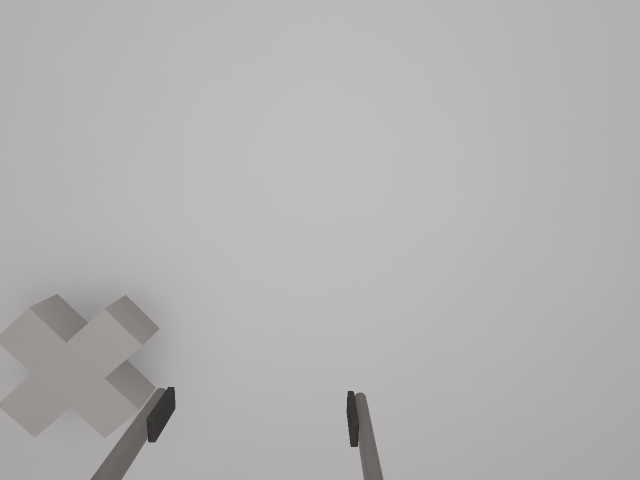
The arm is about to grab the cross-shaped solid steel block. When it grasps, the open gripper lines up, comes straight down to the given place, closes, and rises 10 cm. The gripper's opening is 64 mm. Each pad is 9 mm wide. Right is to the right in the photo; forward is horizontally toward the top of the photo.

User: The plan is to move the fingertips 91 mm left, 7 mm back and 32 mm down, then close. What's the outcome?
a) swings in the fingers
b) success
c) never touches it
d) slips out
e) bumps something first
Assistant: b

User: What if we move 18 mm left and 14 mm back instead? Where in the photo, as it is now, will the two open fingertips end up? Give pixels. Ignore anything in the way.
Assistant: (131, 430) and (299, 433)

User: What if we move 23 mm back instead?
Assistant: (180, 450) and (346, 453)

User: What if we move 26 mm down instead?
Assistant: (198, 361) and (342, 364)

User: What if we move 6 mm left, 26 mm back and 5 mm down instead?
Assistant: (171, 446) and (330, 450)

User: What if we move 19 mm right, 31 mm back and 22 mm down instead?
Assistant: (242, 428) and (384, 432)

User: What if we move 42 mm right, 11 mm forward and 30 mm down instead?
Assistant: (293, 333) and (435, 336)
